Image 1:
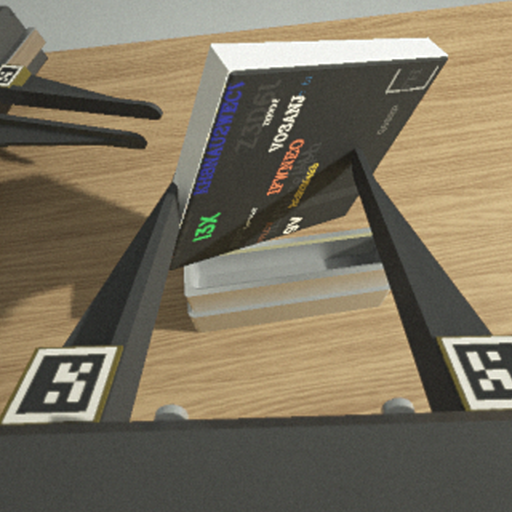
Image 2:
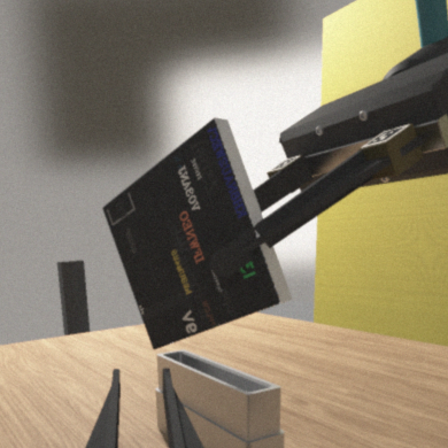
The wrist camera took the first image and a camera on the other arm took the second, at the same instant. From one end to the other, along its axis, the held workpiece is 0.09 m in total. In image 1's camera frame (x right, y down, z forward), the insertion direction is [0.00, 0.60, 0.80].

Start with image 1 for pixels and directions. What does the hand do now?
Swing the held workpiece's rear end 18° left and 13° to the near side, pivoting on its leading end. Roll it 21° clockwise, as seen from its rear end. Shift the held workpiece 13.2 mm right and 2.4 mm to the near side. Then push it straight in.
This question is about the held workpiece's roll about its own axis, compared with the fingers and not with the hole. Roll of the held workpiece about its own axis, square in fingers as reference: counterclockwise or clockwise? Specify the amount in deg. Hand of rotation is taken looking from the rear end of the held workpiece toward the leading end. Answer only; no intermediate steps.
Counterclockwise, 30°
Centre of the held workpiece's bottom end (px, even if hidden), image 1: (260, 229)
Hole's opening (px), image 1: (290, 259)
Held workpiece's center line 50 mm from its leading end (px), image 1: (302, 144)
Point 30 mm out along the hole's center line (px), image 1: (292, 230)
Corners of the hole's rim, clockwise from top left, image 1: (191, 258), (381, 233), (389, 260), (192, 287)
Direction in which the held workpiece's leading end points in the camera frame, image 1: [-0.31, 0.72, 0.62]
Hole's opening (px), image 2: (210, 368)
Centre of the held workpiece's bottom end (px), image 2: (214, 327)
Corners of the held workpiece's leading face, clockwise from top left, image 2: (153, 350), (280, 303), (291, 299), (165, 346)
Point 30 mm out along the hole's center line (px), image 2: (208, 316)
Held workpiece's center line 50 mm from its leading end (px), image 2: (183, 239)
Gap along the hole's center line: 26.2 mm
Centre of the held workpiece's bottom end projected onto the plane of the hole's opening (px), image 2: (215, 374)
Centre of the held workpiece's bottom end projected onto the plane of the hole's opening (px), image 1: (262, 254)
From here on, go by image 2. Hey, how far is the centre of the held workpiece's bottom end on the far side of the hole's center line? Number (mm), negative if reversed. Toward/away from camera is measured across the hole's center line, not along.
-13.0
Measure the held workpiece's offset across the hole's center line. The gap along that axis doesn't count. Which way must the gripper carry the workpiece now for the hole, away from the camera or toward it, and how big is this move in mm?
Away from the camera, 13.0 mm.
